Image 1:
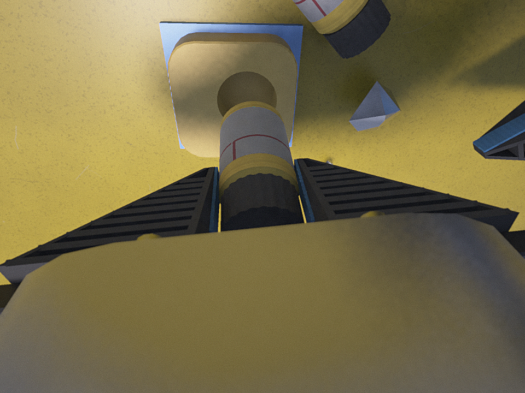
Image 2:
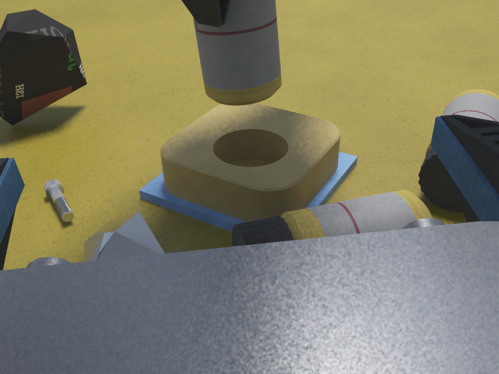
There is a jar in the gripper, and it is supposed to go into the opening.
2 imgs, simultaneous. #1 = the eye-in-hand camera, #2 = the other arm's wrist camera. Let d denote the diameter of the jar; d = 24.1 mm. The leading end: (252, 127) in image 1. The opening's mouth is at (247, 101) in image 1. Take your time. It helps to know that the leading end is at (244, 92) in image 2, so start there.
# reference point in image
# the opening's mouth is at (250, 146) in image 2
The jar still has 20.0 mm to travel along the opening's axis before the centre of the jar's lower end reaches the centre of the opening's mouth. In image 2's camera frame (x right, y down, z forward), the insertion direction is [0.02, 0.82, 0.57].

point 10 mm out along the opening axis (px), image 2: (250, 120)
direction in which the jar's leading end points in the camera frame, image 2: [0.11, 0.84, 0.53]
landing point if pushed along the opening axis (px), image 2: (245, 147)
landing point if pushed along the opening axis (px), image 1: (249, 104)

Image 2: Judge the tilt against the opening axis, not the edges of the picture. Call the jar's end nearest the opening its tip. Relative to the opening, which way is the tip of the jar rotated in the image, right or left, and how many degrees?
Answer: Right, 5 degrees

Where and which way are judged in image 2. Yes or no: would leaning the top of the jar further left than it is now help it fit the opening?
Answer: no

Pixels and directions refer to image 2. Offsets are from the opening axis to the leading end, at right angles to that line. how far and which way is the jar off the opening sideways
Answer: 1.8 mm left

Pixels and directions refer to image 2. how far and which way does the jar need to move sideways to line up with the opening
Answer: 1.8 mm right

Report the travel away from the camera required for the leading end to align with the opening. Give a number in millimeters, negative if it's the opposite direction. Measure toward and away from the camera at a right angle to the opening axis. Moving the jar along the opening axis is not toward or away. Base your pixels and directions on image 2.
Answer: +0.3

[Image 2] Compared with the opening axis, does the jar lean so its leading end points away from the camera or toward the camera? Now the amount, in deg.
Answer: 2° toward

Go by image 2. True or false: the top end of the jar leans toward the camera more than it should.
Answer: False
